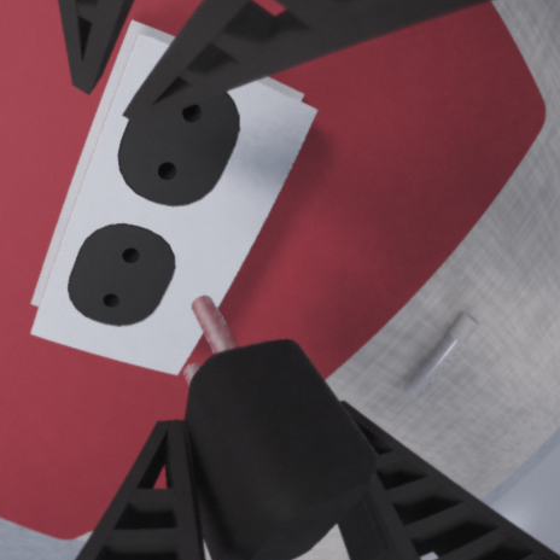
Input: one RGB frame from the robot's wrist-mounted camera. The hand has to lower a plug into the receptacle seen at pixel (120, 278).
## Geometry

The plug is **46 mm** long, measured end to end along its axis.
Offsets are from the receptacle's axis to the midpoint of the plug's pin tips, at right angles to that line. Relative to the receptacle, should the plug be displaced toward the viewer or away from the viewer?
Away from the viewer

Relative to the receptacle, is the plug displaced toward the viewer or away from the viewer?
Toward the viewer

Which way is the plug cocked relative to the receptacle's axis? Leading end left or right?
Left

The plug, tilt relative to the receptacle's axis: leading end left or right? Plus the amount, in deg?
11.2° left

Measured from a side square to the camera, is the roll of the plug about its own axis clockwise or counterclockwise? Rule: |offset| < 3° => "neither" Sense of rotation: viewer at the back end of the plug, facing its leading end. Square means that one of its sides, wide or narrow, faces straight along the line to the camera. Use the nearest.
Clockwise

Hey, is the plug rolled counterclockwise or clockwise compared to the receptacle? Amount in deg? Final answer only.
21.2° counterclockwise

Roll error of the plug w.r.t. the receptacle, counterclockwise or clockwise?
Counterclockwise

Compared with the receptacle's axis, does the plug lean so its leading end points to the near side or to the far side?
Near side

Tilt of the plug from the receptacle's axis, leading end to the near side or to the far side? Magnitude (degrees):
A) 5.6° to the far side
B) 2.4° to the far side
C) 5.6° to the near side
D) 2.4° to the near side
C
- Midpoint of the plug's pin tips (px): (196, 337)
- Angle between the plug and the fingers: 12.5°
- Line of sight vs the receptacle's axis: 32.1°
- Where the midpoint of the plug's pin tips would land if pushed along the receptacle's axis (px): (172, 225)
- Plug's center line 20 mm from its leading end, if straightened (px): (211, 411)
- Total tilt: 12.5°
